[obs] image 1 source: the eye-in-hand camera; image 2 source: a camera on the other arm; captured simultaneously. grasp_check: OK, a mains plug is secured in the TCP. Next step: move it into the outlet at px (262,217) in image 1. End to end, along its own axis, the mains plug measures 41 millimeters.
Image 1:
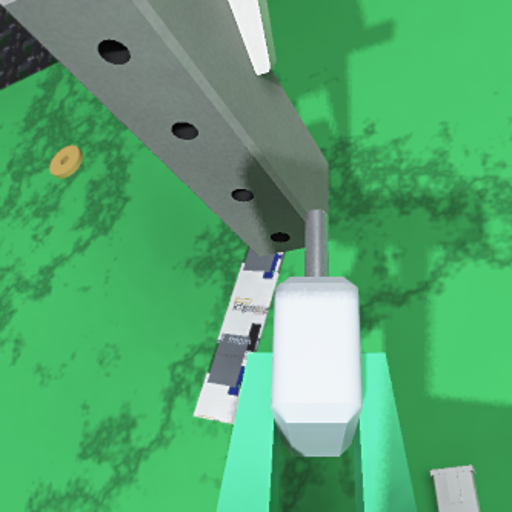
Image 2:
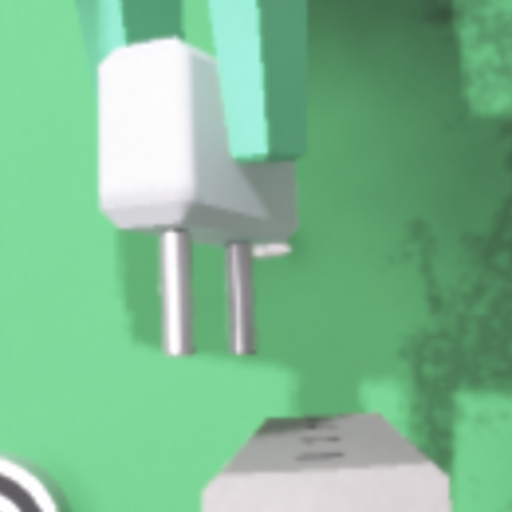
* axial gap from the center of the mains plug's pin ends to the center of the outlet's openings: 10 mm
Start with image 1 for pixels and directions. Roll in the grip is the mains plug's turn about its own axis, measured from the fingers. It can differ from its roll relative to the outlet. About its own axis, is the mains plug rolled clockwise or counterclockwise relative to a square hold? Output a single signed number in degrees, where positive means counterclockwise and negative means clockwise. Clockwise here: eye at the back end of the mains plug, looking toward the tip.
0
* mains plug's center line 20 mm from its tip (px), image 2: (207, 213)
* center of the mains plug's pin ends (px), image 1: (316, 238)
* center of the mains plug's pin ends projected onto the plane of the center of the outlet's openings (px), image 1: (316, 198)
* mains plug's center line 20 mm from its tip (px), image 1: (316, 329)
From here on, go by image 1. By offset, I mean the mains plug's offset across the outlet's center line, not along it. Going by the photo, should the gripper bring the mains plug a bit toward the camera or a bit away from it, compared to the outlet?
A bit away from the camera, 8 mm.
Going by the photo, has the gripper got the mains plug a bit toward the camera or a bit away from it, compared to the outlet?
A bit toward the camera, 8 mm.
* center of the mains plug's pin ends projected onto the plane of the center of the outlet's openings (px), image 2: (216, 427)
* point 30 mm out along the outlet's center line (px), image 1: (256, 343)
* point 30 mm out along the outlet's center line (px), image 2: (309, 211)
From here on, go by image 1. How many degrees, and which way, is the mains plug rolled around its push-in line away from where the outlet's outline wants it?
22° clockwise.
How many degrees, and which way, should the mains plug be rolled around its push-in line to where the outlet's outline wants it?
22° counterclockwise.
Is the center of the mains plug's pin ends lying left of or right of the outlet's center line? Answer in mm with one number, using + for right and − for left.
12
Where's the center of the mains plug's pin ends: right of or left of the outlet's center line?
right
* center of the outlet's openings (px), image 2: (320, 422)
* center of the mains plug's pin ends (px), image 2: (213, 355)
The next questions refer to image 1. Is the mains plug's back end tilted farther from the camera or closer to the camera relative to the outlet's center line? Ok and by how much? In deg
0°
